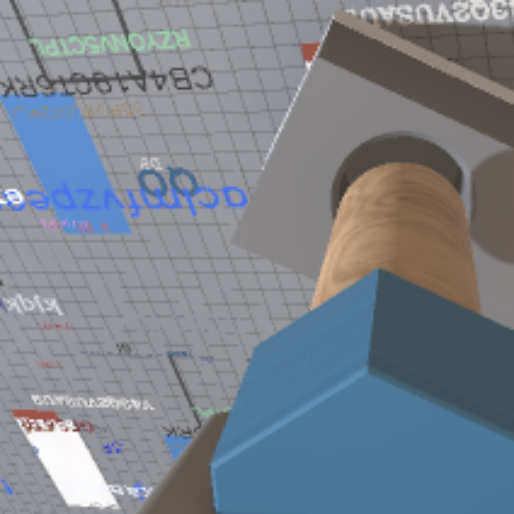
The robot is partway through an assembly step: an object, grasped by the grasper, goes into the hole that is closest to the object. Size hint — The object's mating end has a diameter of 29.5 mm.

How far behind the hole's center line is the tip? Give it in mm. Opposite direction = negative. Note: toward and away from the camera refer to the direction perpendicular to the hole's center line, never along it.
-0.2

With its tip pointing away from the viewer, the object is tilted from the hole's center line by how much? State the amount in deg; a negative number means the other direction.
2

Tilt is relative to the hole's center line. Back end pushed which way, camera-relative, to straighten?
Away from the camera.

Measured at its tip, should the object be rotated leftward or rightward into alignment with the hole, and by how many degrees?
Leftward, 2°

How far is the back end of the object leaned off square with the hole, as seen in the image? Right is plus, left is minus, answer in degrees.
-2°

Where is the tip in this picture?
[402, 226]

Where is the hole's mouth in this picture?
[403, 201]

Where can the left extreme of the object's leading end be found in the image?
[336, 228]

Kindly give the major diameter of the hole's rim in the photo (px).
132

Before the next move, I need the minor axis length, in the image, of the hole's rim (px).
125

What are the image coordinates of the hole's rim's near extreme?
[400, 138]

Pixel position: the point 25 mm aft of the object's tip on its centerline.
[399, 266]

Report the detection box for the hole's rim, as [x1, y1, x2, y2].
[337, 138, 469, 263]

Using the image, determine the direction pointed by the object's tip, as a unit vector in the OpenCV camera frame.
[0.04, -0.17, 0.98]

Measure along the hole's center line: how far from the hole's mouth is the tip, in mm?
16.8 mm

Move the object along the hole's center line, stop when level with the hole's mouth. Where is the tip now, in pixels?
[401, 201]

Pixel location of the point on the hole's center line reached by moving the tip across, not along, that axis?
[404, 226]
